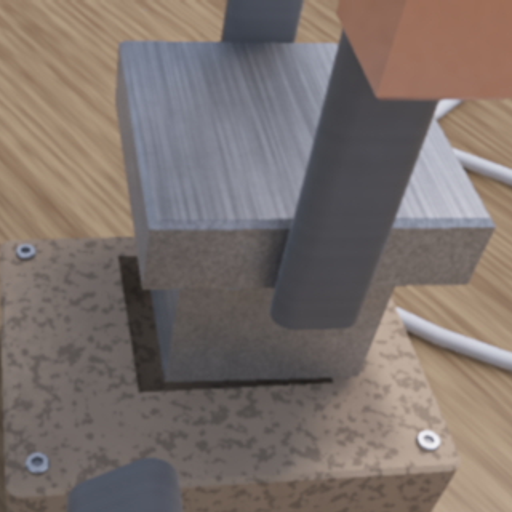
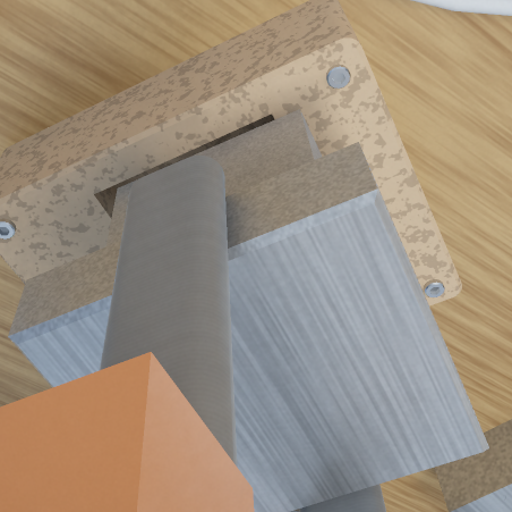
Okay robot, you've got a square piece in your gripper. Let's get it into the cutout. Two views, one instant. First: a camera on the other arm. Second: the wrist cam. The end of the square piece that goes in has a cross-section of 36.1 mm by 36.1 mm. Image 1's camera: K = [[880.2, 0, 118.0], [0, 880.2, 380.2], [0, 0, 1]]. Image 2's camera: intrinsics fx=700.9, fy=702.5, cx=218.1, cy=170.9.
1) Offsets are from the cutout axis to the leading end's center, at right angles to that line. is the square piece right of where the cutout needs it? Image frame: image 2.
yes

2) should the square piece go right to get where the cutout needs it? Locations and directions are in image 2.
no

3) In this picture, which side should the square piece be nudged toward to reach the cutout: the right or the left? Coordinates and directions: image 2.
It should be nudged toward the left.

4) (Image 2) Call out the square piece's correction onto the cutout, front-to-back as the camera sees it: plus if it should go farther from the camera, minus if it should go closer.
+2 mm

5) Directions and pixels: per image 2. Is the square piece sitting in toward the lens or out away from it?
in

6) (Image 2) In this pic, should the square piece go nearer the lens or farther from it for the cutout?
Farther
